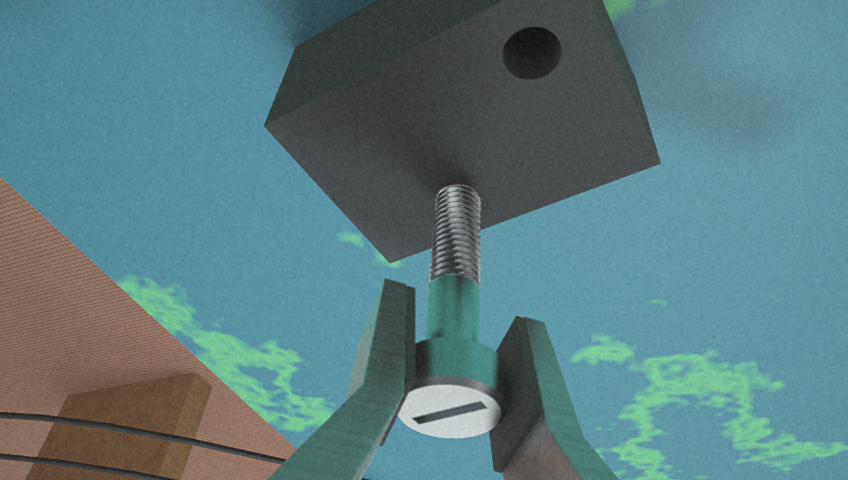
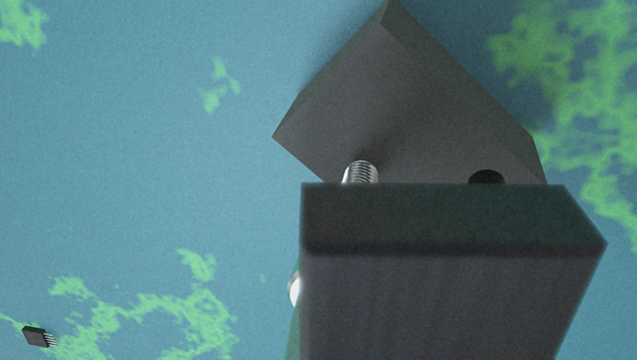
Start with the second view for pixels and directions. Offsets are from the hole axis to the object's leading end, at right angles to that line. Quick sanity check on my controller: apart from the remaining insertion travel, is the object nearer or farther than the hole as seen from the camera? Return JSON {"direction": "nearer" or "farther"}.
{"direction": "nearer"}

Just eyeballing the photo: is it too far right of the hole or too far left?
It's too far left.

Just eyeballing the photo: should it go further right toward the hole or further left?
It should go further right.

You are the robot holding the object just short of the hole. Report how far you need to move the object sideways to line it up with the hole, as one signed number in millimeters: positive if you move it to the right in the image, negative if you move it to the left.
+35.9 mm
